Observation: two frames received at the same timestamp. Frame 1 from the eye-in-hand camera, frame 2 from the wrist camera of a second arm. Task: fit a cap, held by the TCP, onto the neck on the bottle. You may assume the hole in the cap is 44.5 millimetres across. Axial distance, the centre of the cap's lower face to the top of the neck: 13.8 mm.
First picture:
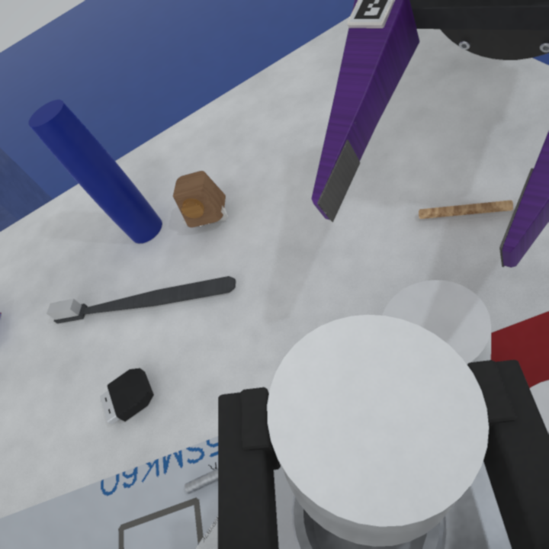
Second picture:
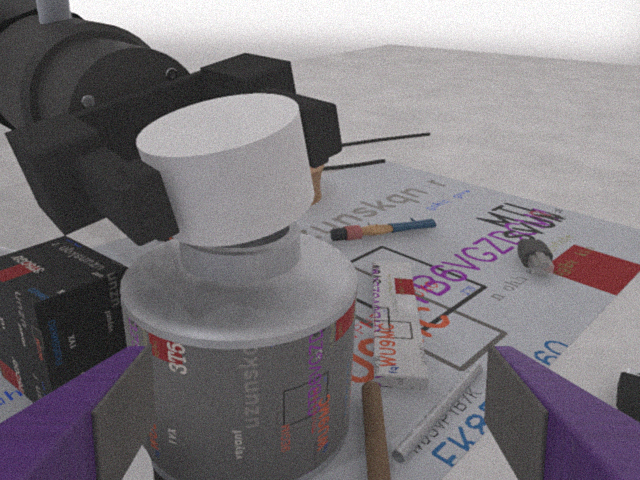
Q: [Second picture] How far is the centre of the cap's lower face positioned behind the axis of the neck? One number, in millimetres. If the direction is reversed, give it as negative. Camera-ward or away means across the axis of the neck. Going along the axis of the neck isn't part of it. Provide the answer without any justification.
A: -14.8
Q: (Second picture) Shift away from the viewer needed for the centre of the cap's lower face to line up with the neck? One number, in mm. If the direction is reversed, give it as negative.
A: 14.8
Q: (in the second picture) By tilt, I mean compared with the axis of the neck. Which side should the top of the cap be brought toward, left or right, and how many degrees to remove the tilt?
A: Right, 11°
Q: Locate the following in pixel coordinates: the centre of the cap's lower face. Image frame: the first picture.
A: (369, 445)
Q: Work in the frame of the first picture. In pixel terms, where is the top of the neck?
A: (362, 510)
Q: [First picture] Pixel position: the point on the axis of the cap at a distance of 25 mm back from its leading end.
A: (372, 411)
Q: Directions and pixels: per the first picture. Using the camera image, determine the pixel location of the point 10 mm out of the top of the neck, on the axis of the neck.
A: (355, 503)
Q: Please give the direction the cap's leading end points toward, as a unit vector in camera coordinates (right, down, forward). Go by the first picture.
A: [0.13, 0.59, 0.79]
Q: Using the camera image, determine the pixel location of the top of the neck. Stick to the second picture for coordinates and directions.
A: (240, 226)
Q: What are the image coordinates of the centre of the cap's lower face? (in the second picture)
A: (240, 205)
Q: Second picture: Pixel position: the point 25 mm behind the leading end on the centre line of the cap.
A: (220, 132)
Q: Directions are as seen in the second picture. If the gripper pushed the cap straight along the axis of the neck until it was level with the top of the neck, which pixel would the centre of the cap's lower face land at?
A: (241, 244)
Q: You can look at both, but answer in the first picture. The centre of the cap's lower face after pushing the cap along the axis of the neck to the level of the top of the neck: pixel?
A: (378, 458)
